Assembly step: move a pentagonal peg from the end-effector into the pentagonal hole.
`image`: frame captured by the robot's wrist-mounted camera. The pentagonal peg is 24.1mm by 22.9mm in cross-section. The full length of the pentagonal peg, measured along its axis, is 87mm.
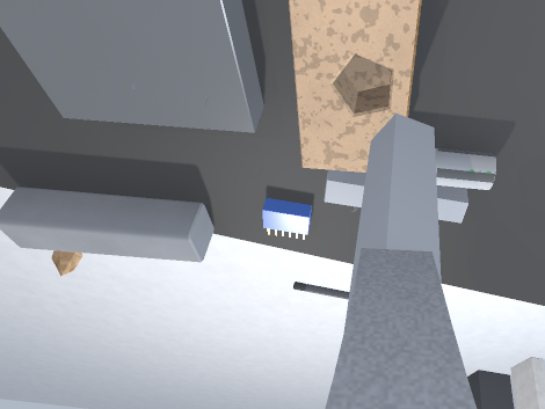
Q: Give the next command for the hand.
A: Tilt the pentagonal peg's back end 3.0° towards the camera, pivoting on its tip. Move the pentagonal peg 17.2 mm left and 9.3 mm towards the camera. Then guide it straight in.

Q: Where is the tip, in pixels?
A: x=404, y=142

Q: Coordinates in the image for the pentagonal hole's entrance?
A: x=364, y=87

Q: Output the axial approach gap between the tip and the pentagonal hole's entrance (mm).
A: 24.1 mm

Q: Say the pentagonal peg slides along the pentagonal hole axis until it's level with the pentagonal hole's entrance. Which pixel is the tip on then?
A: x=404, y=112

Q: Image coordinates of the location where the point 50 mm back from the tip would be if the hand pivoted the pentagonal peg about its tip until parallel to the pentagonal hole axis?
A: x=404, y=230
